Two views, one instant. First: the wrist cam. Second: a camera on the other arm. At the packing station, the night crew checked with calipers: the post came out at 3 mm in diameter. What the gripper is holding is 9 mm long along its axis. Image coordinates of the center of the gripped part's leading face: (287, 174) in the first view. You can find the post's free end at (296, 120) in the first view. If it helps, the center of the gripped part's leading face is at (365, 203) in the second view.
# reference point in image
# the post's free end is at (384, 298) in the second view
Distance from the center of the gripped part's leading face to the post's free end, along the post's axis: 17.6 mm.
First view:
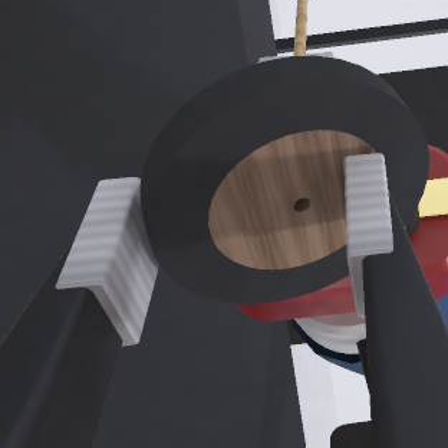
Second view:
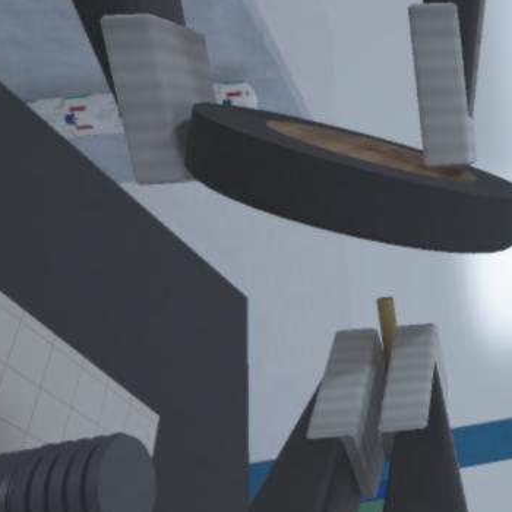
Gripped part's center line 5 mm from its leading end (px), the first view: (295, 189)
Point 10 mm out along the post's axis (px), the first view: (294, 149)
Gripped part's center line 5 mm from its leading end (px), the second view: (371, 175)
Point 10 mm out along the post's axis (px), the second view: (377, 245)
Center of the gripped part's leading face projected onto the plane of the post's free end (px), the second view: (378, 299)
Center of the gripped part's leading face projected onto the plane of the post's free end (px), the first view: (291, 120)

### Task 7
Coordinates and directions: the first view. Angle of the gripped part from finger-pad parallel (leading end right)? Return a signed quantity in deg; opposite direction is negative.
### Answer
-20

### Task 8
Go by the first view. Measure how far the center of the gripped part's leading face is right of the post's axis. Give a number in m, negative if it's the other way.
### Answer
-0.0011

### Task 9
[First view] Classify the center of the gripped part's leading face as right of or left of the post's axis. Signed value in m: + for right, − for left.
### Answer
-0.0011
